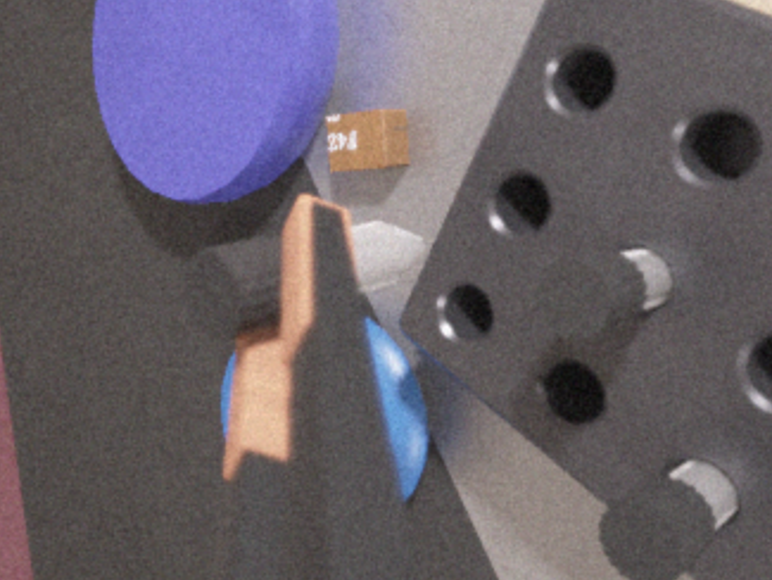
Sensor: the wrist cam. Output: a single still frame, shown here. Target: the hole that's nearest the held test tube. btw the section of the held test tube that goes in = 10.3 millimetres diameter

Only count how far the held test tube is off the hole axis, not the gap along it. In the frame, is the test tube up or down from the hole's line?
It's down from the line in the frame.

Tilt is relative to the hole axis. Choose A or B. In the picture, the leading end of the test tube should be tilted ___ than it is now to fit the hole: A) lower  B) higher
A

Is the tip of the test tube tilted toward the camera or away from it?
toward

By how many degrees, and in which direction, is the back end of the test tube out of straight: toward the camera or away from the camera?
3°, away from the camera
